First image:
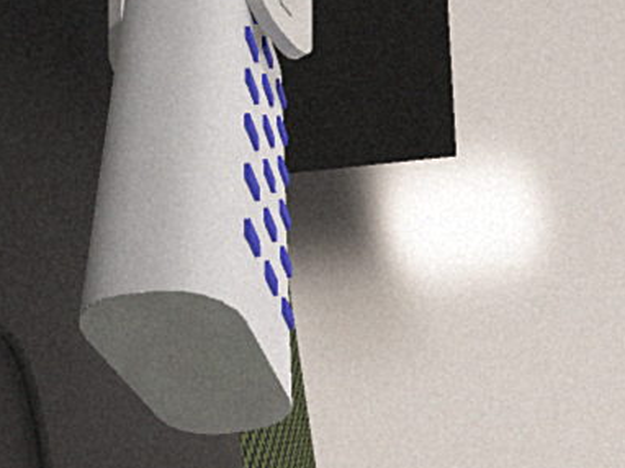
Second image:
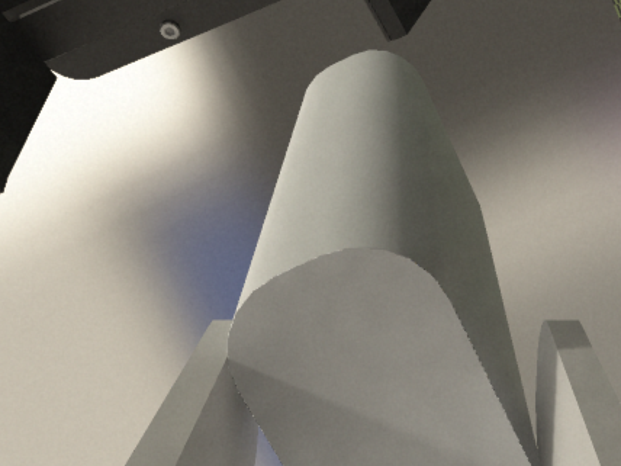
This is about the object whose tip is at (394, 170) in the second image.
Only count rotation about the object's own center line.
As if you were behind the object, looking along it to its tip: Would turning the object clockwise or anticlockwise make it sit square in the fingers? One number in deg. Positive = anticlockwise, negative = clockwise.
-25
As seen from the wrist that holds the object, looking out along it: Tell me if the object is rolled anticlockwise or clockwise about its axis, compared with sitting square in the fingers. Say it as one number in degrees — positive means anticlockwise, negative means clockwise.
25
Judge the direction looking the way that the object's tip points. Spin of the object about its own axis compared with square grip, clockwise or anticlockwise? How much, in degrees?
anticlockwise, 25 degrees
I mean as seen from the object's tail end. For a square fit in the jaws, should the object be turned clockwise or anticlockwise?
clockwise
